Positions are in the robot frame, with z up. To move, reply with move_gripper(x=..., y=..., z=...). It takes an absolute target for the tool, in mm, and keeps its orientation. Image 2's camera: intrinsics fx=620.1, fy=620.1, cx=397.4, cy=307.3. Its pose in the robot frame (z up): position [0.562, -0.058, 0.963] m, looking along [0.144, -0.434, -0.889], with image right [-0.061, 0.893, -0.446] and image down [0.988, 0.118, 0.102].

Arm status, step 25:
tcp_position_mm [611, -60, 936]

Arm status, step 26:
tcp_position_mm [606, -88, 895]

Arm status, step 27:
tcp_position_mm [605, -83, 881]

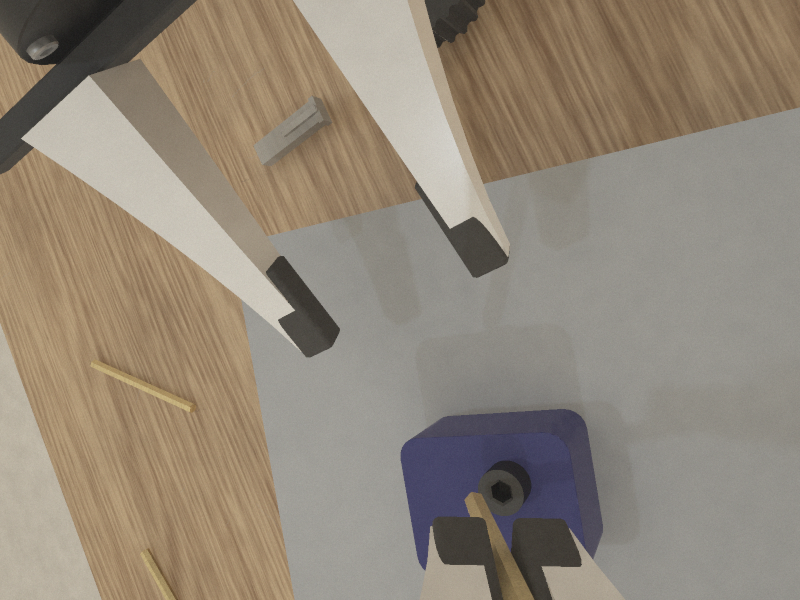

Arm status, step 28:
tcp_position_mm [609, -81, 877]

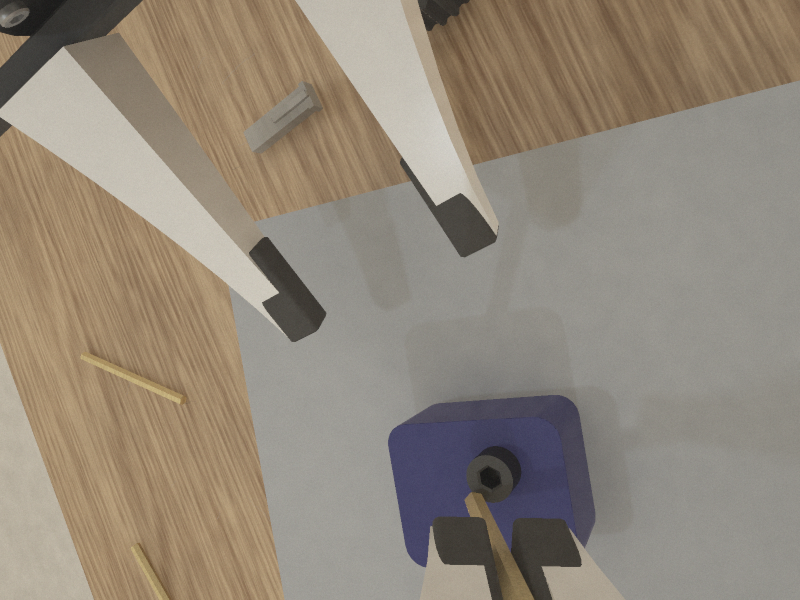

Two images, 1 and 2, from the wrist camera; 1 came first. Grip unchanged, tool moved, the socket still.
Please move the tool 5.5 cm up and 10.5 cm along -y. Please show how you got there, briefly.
Now at [609, -81, 877]
Move by [0, -105, 55]
x: 609 + 0 = 609
y: -81 - 105 = -186
z: 877 + 55 = 932
Answer: move_gripper(x=609, y=-186, z=932)
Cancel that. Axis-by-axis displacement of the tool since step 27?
[4, 2, -4]
